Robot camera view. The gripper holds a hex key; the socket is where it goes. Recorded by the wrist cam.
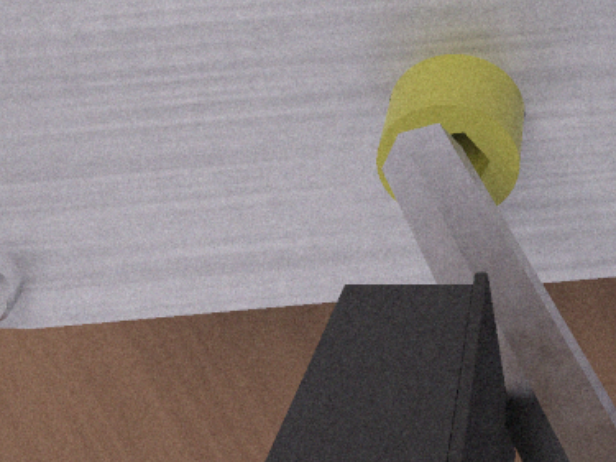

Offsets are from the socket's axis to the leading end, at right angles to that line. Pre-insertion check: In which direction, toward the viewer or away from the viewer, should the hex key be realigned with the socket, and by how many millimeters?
Away from the viewer, 3.5 mm
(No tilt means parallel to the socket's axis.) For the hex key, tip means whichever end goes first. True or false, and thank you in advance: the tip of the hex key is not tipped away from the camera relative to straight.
False
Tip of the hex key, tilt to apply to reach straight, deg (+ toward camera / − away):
7°
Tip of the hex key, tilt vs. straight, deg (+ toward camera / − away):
-7°
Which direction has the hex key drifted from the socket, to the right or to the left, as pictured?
It has drifted to the left.
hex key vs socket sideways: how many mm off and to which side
1.9 mm, left
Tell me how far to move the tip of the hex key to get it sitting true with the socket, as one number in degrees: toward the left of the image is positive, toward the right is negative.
-22°
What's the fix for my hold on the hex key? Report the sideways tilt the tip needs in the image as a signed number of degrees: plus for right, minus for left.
22°
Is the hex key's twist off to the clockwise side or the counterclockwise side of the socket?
clockwise
